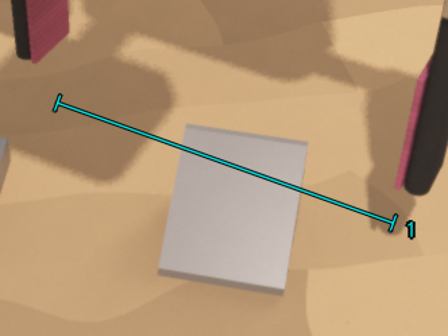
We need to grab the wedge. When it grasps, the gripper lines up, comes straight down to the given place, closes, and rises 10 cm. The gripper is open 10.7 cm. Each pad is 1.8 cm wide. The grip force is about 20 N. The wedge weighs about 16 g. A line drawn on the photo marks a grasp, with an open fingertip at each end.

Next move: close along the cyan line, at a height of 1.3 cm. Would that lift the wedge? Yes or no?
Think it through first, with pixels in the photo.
Open fingertips: (57, 102) and (393, 223)
Way in: clear.
The fingers overlap it by 1.2 cm from their tips.
Width at the pads: 3.7 cm
Once gripped, the pads press on it about 10° from head-on.
Weight: about 16 g
Center of mass: (235, 206), 1.0 cm horizontally from the middle of where it's gripped
The pads can hold that.
Answer: Yes
